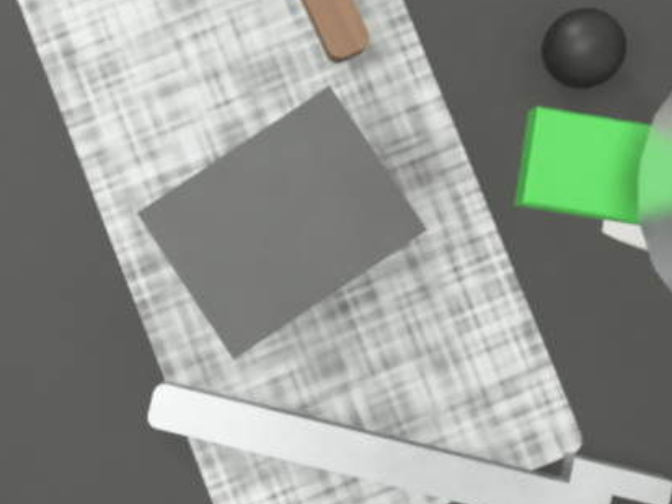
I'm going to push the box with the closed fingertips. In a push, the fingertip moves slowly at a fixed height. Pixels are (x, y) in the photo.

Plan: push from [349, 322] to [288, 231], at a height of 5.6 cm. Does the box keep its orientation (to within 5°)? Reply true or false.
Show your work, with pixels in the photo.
In the photo, it goes mostly up.
The center of mass is at [279, 224].
The push's line passes through the center of mass.
Pushing up, through the center of mass, slides it with almost no turn.
Answer: true
